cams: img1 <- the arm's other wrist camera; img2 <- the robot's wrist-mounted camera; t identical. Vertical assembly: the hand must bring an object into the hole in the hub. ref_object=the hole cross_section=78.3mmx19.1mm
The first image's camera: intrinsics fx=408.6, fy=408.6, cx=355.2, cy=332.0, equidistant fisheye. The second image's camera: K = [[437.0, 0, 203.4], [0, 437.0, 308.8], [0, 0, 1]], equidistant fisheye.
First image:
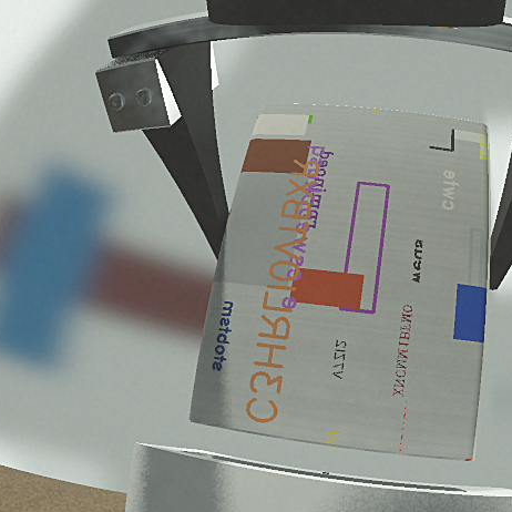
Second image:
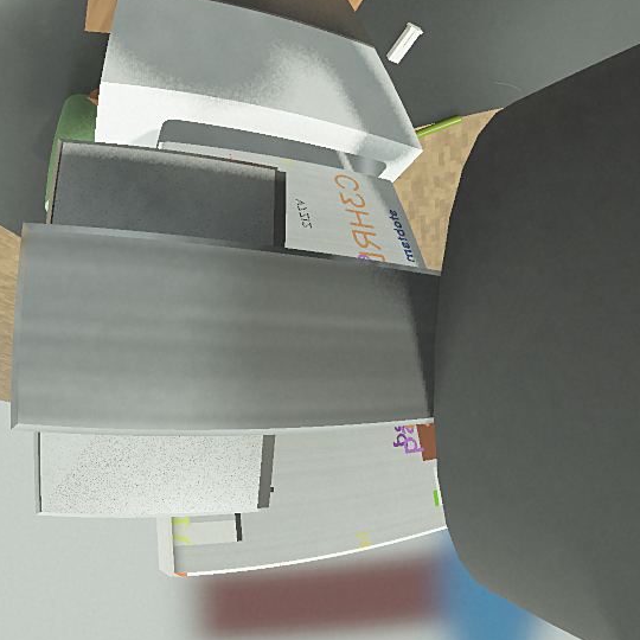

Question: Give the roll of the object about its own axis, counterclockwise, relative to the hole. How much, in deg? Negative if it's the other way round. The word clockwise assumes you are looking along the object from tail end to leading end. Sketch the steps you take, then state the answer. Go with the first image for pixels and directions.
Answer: Across its leading end, its midline runs from (199, 420) to (465, 458)
Matched to the hole, that would run from (200, 420) to (466, 458)
So it's rolled about 2° counterclockwise
Answer: 2
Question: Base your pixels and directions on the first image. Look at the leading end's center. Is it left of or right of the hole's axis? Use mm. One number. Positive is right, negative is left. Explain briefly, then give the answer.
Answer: Leading end at (328, 443), hole at (320, 475)
Gap along the axis ≈ 9.2 mm
Pushed straight in, it lands at (324, 475)
Its miss has a component of 3.8 px right
Scale that way ≈ 3.68 px/mm
Offset = 3.8 / 3.68 = 1.0 mm
Answer: 1.0
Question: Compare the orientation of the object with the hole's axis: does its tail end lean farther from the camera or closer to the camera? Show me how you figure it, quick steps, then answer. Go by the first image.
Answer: If it were straight, the object would be seen about 91° from end-on
It's seen about 85° from end-on
Its tail end leans 91 - 85 = 6° closer to the camera, so its leading end points farther from the camera
Answer: closer
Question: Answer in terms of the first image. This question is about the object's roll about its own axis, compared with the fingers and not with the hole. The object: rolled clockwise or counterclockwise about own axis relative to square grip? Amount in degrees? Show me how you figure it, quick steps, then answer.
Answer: Across its leading end, its midline runs from (199, 420) to (465, 458)
Square in the fingers, that would run from (200, 420) to (466, 458)
So it's rolled about 2° counterclockwise
Answer: 2 degrees counterclockwise
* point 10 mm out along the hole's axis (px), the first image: (325, 439)
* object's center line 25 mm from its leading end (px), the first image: (340, 353)
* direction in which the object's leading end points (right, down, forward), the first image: [-0.13, 0.97, -0.18]
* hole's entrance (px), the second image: (278, 158)
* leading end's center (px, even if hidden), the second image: (279, 178)
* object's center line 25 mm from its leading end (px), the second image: (294, 242)
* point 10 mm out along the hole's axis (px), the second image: (282, 182)
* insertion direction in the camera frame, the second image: [-0.04, -0.93, 0.38]
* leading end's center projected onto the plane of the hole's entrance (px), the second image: (275, 156)
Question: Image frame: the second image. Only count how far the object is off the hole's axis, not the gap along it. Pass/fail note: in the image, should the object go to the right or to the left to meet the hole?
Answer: To the right
